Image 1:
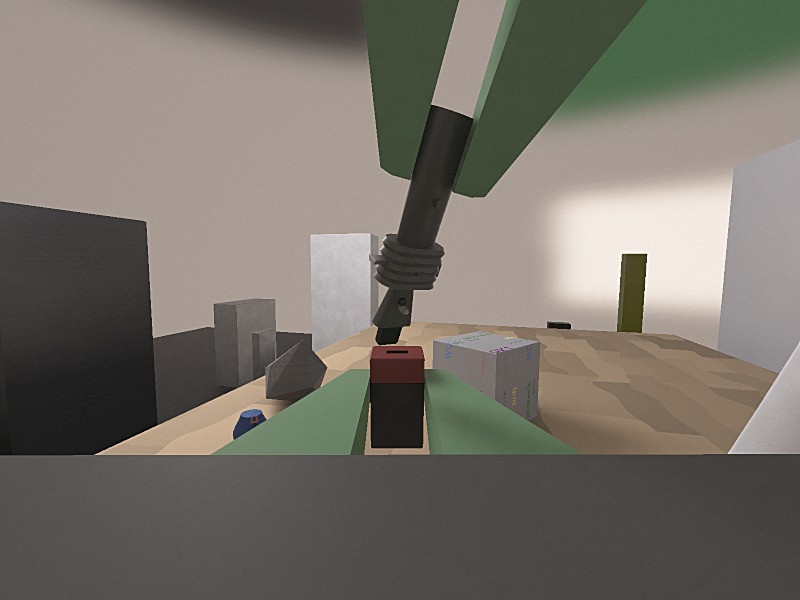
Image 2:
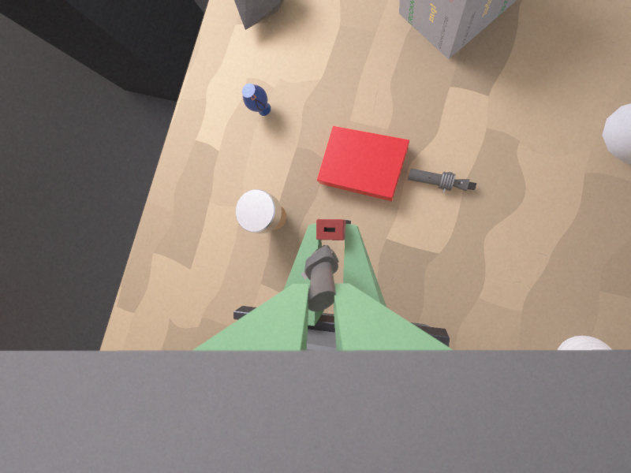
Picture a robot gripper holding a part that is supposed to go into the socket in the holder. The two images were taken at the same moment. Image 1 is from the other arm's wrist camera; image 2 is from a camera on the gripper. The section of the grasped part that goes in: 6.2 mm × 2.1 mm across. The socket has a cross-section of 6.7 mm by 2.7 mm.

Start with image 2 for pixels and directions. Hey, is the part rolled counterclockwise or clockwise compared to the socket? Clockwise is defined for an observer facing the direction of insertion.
counterclockwise
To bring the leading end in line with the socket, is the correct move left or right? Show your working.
Leading end at (321, 248), socket at (329, 229)
Gap along the axis ≈ 6.5 mm
Pushed straight in, it lands at (323, 247)
Its miss has a component of 5.6 px left
Scale that way ≈ 1.68 px/mm
Offset = 5.6 / 1.68 = 3.3 mm
So: right
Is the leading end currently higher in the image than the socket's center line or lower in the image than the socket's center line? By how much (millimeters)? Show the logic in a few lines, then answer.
Leading end at (321, 248), socket at (329, 229)
Gap along the axis ≈ 6.5 mm
Pushed straight in, it lands at (323, 247)
Its miss has a component of 18.1 px down in the image
Scale that way ≈ 1.72 px/mm
Offset = 18.1 / 1.72 = 10.5 mm
So: lower, 10.5 mm
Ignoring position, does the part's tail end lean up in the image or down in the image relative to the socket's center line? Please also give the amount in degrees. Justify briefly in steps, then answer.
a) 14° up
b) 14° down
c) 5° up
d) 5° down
Leading end at (321, 248)
50 mm back along its center line: (321, 291)
If it were straight, that would be at (288, 258)
The difference has a component of 32.3 px down in the image
At about 2.6 px/mm, that's 32.3 / 2.6 = 12.4 mm
Its tail end leans asin(12.4 / 50) = 14° that way, so its leading end points up in the image
So: b
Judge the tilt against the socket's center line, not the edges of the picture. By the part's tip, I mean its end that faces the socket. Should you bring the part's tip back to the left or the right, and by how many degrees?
The right, 14°
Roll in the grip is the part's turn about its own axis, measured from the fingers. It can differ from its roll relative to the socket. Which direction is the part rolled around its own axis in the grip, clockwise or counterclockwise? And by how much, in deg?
counterclockwise, 32°
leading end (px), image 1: (385, 342)
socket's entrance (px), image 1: (397, 352)
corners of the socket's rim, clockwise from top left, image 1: (386, 350), (408, 350), (408, 353), (386, 353)
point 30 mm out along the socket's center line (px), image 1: (397, 254)
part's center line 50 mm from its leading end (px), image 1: (441, 151)
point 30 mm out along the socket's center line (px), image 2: (315, 230)
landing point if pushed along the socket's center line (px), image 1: (386, 364)
